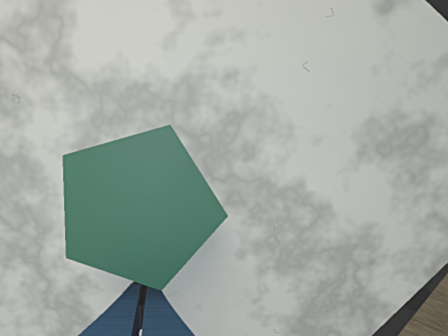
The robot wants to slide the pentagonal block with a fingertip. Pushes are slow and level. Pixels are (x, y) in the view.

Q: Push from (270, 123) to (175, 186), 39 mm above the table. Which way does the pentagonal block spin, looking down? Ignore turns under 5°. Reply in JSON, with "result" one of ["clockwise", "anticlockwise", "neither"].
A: {"result": "neither"}
